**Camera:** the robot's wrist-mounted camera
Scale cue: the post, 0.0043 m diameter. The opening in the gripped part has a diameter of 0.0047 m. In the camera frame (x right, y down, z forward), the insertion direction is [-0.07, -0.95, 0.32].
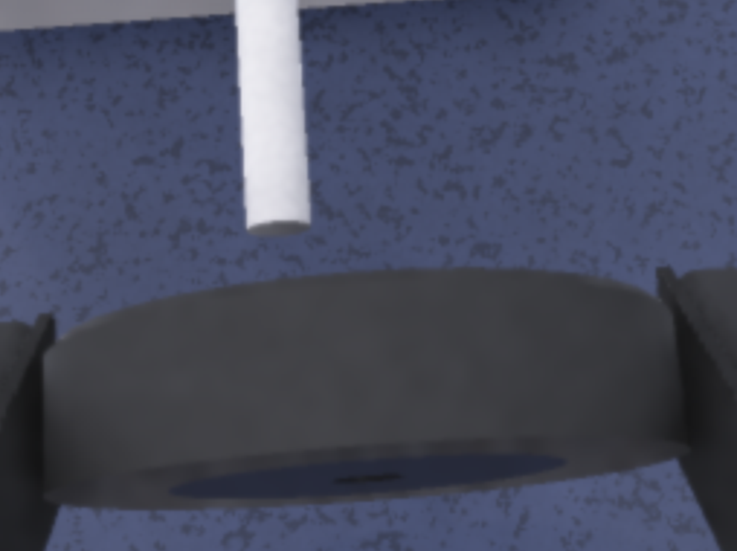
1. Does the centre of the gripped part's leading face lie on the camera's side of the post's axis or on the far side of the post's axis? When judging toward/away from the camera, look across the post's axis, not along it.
far side
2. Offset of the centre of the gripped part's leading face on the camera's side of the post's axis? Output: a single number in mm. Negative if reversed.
-2
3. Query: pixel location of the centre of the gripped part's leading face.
(358, 336)
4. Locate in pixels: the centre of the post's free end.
(279, 228)
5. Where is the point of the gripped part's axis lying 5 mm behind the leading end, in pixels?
(363, 412)
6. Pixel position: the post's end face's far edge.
(280, 236)
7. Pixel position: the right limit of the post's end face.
(311, 226)
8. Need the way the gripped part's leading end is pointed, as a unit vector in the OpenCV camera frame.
[-0.07, -0.95, 0.32]
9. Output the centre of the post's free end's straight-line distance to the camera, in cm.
9.8 cm
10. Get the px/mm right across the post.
15.1
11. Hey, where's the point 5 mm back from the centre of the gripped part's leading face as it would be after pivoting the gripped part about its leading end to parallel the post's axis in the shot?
(363, 412)
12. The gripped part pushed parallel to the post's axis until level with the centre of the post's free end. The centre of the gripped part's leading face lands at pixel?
(350, 232)
